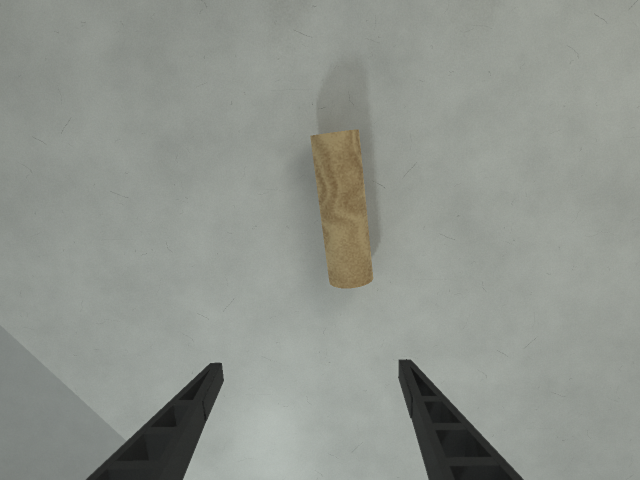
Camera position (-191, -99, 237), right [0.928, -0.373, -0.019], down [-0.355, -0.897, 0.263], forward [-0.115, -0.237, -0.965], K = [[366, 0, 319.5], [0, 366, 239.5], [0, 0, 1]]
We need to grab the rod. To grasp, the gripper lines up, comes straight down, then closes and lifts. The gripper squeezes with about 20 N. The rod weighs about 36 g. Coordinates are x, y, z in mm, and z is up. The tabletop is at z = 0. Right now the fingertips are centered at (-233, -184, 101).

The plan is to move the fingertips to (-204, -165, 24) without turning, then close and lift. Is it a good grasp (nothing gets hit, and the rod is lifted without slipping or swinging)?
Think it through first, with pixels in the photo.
Open fingertips: (286, 254) and (409, 251)
Their height above the table: 24 mm
Way in: clear.
The fingers overlap it by 5 mm from their tips.
They meet a corner or a slope.
That's too steep for friction to hold.
Answer: No

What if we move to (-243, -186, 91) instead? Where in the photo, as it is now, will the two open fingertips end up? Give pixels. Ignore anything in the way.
(211, 369) and (374, 366)

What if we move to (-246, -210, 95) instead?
(225, 416) and (386, 414)

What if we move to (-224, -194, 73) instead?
(262, 348) and (411, 345)

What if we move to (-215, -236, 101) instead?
(307, 450) and (473, 448)

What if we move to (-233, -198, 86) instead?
(244, 375) and (401, 372)

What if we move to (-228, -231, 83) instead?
(282, 421) and (431, 419)

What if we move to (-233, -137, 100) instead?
(173, 275) and (359, 270)

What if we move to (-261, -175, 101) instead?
(155, 374) and (329, 371)
